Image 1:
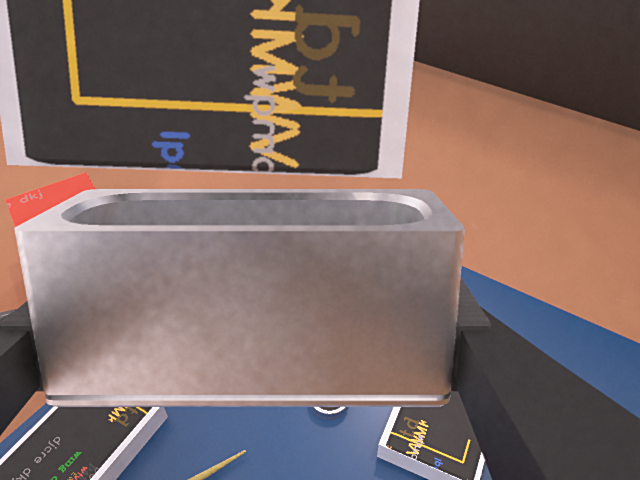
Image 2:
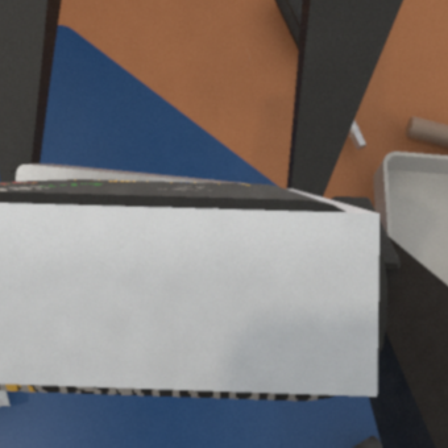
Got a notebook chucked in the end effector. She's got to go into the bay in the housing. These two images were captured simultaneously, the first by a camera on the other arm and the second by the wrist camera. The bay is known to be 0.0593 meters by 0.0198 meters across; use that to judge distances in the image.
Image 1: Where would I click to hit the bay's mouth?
(250, 207)

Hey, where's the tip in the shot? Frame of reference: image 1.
(212, 161)

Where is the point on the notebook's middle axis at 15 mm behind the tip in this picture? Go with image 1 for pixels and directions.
(211, 62)

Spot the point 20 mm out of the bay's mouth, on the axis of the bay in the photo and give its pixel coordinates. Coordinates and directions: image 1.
(245, 86)

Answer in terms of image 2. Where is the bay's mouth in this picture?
(151, 235)

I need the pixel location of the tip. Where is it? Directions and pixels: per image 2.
(172, 220)

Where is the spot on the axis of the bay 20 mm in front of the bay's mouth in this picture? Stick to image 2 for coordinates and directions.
(144, 245)

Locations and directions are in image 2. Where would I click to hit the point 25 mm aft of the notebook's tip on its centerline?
(159, 229)

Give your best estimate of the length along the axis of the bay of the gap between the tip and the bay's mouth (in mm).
8.7 mm

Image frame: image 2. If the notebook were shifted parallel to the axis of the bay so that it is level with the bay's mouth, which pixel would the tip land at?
(173, 217)

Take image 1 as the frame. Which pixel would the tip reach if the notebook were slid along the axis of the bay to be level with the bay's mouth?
(216, 214)

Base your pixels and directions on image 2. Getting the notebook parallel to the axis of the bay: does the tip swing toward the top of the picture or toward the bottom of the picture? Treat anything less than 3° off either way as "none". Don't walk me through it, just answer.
none

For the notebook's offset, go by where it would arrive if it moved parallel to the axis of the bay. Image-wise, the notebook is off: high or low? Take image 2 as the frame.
High

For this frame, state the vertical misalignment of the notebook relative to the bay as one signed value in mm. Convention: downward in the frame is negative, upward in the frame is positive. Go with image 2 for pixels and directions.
+4.3 mm

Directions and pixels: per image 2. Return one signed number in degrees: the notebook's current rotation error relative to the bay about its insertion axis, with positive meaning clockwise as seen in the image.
-4
